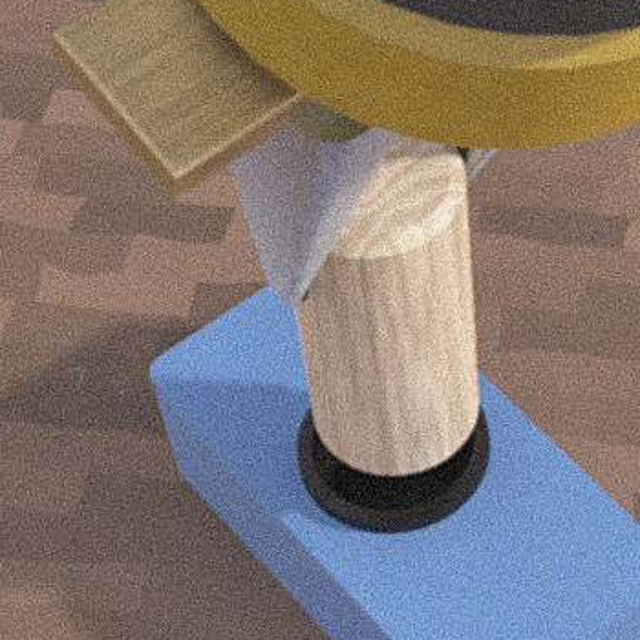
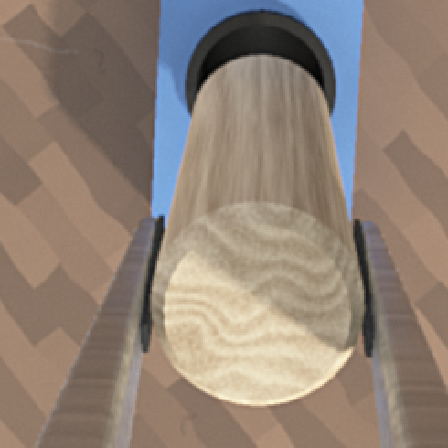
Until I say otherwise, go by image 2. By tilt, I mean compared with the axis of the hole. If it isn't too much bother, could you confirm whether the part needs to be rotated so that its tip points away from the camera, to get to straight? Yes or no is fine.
Yes
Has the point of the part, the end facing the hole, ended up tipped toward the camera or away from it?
Toward the camera
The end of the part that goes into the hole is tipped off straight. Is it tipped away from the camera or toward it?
toward
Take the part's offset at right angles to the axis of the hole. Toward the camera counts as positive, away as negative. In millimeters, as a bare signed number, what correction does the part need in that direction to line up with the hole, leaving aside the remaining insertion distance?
2.4
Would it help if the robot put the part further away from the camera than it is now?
No
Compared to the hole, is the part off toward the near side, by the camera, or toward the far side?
Toward the far side, 2.4 mm.
